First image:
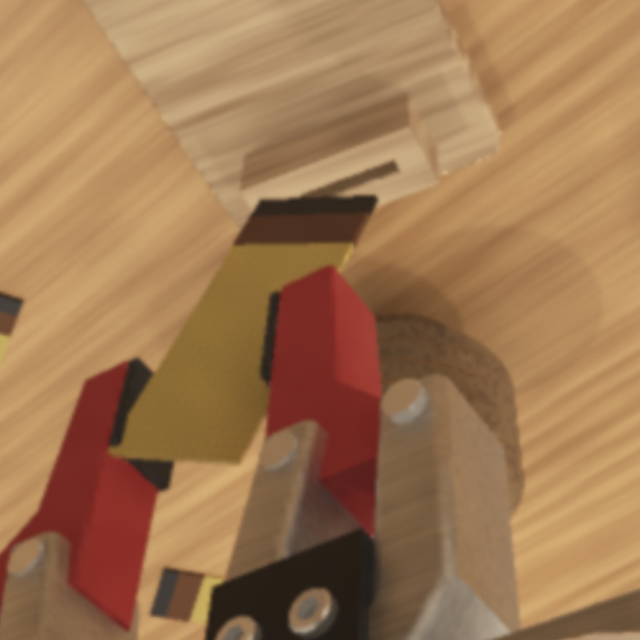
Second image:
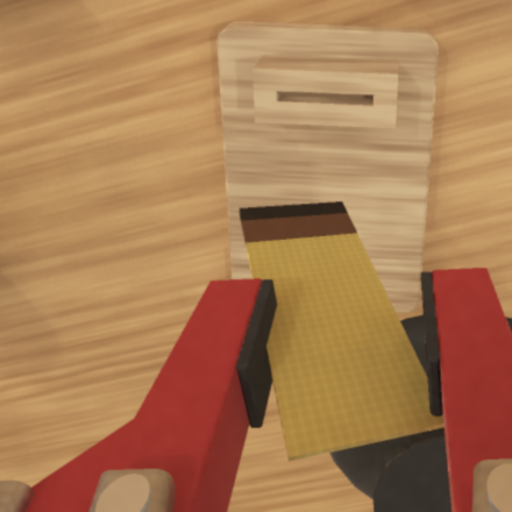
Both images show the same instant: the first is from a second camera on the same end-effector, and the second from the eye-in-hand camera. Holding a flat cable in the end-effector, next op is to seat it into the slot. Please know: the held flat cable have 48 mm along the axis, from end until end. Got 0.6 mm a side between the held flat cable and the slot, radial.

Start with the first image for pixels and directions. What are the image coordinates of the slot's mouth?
(339, 187)
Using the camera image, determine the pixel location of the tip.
(318, 199)
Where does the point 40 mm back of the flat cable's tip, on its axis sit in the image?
(199, 408)
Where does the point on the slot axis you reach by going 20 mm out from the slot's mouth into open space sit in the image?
(336, 266)
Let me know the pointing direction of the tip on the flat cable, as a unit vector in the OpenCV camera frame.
[0.32, -0.68, 0.66]
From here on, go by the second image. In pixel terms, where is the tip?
(292, 207)
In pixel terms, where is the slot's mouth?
(325, 98)
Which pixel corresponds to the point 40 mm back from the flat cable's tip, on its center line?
(352, 383)
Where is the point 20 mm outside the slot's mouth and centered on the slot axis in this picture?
(313, 137)
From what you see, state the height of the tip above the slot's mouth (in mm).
22 mm
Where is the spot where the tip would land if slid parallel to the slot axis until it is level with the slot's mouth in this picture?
(307, 155)
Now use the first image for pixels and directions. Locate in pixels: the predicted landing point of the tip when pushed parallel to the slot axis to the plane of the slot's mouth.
(323, 116)
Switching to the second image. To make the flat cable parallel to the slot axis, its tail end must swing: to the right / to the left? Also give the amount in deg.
Left, 20.3 deg
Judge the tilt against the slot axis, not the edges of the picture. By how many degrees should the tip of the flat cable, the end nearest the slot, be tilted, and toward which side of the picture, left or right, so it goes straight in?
20.3° to the right
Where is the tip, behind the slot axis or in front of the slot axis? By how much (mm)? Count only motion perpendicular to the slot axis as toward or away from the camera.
Behind, 14 mm
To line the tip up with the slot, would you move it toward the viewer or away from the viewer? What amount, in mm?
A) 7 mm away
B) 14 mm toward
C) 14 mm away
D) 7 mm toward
B
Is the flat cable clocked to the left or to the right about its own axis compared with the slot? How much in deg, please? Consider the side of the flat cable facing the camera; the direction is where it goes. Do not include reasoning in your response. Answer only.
Right, 5.6 deg
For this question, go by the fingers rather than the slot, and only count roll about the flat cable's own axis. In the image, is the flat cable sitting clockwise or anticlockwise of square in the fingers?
clockwise
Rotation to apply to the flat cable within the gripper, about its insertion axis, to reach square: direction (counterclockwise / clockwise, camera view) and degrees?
counterclockwise, 13.3°
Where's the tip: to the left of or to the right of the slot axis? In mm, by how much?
0 mm
